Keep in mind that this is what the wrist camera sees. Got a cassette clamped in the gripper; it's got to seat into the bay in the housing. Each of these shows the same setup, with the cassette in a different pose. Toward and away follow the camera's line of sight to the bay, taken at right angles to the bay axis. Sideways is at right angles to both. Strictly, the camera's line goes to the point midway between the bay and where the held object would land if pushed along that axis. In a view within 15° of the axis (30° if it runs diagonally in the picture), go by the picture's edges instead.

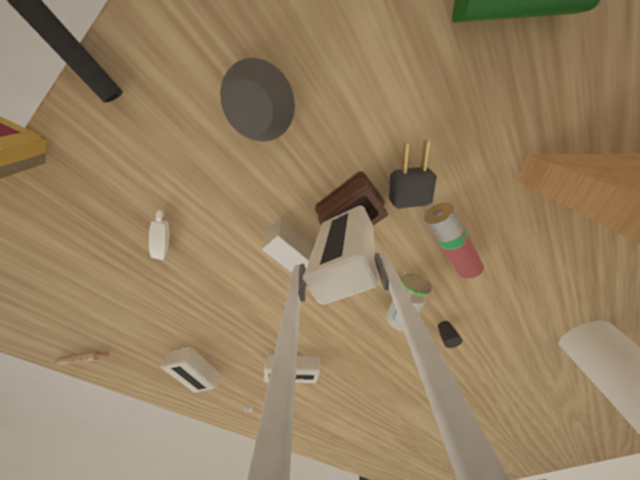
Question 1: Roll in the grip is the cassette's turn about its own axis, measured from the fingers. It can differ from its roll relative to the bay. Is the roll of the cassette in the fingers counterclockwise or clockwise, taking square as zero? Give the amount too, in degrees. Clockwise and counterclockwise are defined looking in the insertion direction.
21° counterclockwise
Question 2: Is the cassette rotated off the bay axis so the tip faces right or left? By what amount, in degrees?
9° right
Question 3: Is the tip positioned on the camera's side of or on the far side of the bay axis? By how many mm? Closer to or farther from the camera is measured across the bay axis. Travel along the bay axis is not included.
1.7 mm to the far side
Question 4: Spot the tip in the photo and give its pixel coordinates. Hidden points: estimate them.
(347, 225)

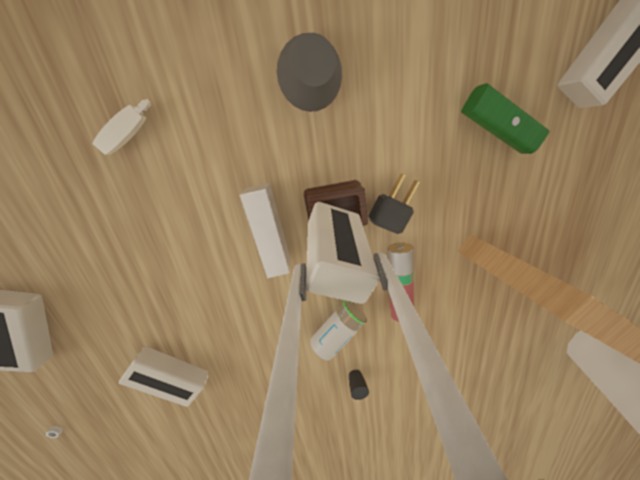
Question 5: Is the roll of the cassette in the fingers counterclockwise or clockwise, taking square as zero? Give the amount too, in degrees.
28° clockwise
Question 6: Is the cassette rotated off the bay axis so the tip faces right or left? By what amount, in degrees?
10° right
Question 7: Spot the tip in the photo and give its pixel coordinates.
(333, 219)

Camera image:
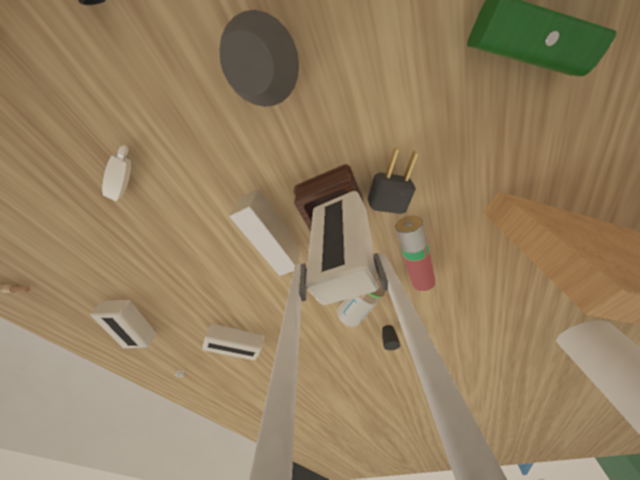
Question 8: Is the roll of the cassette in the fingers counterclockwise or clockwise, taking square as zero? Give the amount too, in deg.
20° counterclockwise
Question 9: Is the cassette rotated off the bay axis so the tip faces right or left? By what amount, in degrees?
3° right
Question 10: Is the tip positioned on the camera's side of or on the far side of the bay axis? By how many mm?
2.8 mm to the camera's side
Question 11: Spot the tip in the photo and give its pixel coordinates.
(339, 209)

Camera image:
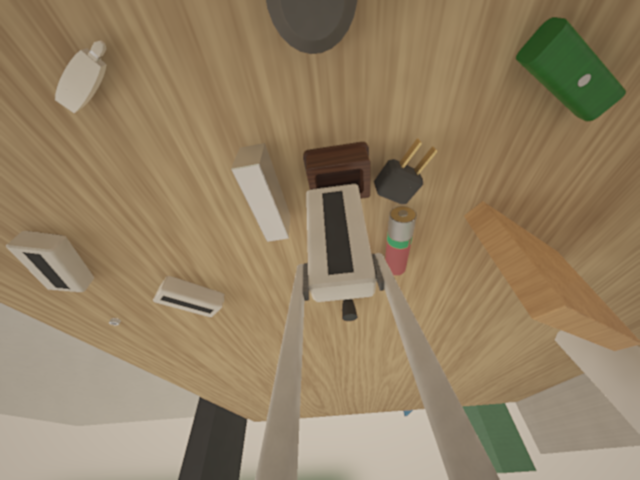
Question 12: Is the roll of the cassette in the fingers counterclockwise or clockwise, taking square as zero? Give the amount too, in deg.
0°
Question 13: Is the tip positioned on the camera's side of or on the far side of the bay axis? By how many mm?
1.0 mm to the camera's side
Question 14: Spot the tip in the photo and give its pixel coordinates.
(333, 197)
